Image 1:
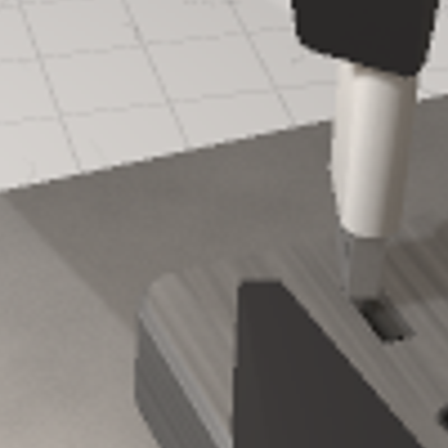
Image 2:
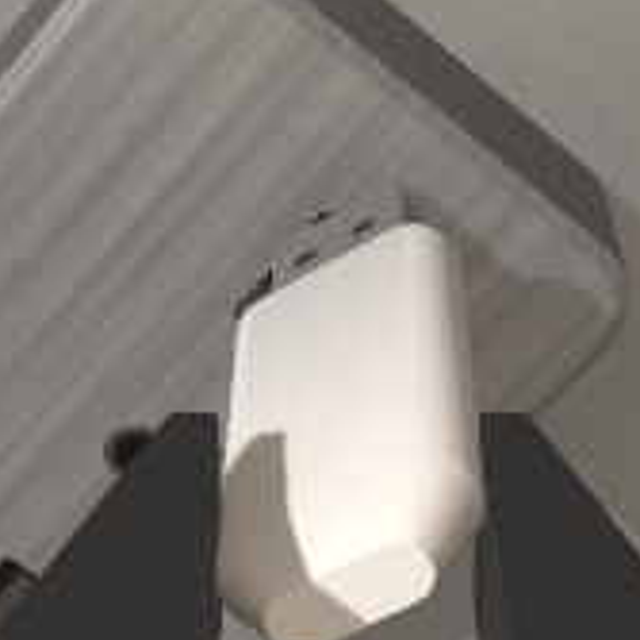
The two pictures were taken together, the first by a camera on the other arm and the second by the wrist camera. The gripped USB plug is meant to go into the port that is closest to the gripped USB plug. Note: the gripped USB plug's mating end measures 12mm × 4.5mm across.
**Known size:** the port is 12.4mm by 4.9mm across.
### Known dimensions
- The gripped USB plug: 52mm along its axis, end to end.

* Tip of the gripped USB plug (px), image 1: (356, 270)
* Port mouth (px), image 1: (378, 311)
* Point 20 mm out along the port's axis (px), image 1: (393, 187)
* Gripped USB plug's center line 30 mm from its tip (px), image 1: (377, 78)
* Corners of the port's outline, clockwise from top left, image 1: (340, 287), (374, 279), (417, 335), (382, 344)
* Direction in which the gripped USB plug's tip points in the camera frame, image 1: [0.01, 0.76, 0.65]
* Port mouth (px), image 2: (298, 279)
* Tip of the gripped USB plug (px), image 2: (349, 233)
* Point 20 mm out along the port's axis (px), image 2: (293, 397)
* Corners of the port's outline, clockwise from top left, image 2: (324, 209), (369, 245), (274, 346), (229, 312)
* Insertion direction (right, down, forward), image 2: [0.00, -0.52, 0.85]
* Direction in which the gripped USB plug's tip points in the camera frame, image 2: [0.00, -0.52, 0.85]
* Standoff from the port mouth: 1.9 mm
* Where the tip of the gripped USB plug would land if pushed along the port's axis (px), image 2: (349, 223)
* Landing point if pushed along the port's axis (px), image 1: (355, 282)

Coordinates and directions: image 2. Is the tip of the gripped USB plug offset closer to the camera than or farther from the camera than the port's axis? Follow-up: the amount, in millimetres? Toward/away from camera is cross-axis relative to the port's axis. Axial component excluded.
Closer, 5.2 mm

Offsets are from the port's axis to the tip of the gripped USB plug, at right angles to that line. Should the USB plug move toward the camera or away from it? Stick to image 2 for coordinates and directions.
away

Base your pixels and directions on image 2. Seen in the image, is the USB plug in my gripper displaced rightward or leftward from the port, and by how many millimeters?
Rightward, 4.1 mm

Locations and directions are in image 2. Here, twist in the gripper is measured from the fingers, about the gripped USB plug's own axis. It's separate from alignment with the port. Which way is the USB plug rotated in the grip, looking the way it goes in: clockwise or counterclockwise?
counterclockwise

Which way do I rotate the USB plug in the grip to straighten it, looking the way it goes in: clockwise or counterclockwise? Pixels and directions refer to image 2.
clockwise

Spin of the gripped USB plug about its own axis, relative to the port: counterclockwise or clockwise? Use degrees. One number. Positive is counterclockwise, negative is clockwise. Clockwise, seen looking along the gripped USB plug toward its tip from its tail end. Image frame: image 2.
-19.0

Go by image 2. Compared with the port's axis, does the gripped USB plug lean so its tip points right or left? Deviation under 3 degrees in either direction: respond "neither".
neither
